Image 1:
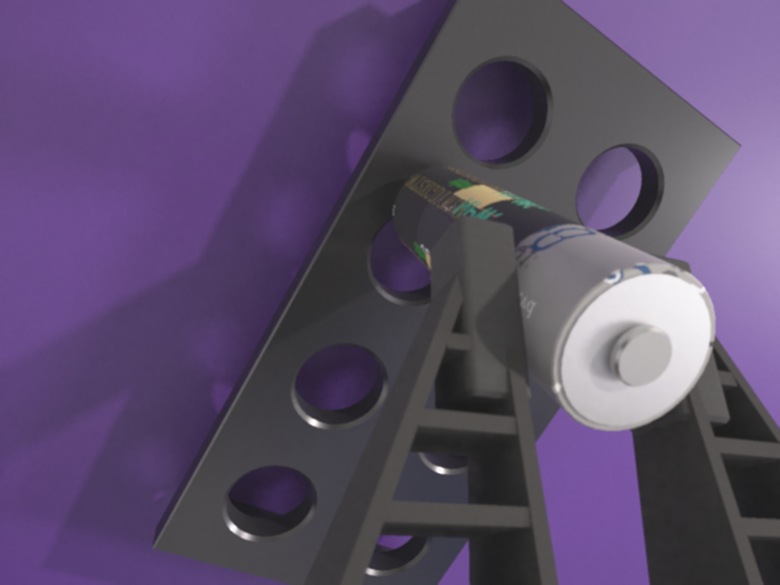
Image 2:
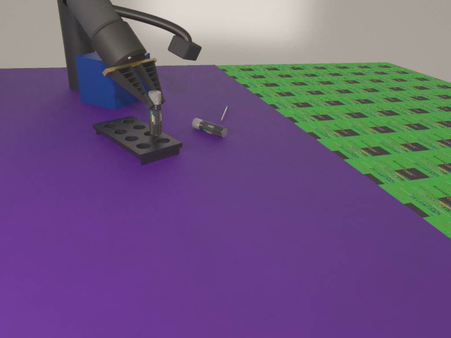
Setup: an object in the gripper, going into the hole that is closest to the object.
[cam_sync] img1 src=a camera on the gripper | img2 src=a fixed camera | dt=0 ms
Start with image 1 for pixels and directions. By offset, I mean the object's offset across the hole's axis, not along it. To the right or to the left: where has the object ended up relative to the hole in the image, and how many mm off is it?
To the right, 2.9 mm

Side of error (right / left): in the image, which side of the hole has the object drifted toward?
Right

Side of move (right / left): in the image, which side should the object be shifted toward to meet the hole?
Left

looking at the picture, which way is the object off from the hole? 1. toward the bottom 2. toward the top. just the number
2
